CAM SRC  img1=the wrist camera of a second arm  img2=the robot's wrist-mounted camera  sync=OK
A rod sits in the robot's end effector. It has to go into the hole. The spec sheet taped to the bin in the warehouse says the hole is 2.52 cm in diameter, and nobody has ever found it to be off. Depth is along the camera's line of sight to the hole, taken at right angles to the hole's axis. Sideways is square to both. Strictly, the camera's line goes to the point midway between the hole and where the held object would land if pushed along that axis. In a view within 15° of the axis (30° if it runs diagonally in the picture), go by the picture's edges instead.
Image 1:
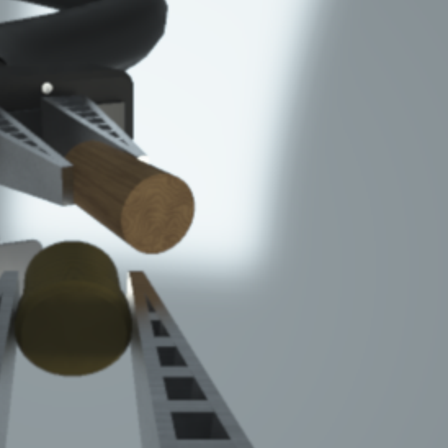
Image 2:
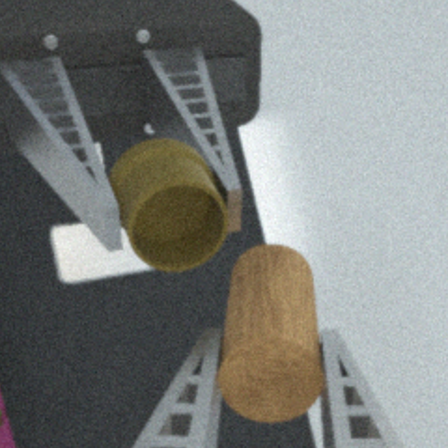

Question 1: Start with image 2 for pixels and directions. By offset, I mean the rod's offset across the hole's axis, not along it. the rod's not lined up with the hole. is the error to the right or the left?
to the right
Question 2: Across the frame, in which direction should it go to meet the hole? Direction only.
left
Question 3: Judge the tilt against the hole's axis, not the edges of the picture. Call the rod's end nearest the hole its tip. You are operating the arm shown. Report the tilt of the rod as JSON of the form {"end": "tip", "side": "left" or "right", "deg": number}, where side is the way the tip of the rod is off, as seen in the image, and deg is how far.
{"end": "tip", "side": "right", "deg": 15}
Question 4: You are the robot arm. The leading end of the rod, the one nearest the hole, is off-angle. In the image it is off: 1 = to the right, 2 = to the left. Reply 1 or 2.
1
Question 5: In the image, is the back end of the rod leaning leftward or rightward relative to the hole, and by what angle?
Leftward, 15°
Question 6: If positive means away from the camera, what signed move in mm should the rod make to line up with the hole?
-27 mm
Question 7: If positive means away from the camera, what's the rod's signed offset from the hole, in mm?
+27 mm
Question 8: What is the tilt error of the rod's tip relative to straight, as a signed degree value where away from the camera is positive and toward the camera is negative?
+15°
